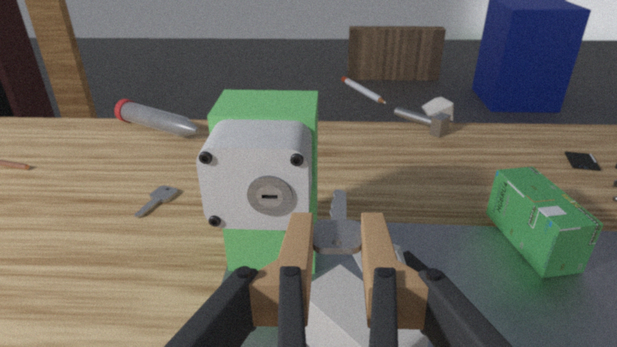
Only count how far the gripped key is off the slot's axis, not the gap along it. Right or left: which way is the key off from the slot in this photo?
It's off to the right.
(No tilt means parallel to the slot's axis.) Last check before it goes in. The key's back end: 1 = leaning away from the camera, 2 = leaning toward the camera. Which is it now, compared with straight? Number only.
2
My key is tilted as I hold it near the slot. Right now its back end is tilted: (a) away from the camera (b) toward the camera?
b
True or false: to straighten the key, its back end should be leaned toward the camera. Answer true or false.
false
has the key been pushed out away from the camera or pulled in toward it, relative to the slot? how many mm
pulled in toward the camera, 15 mm
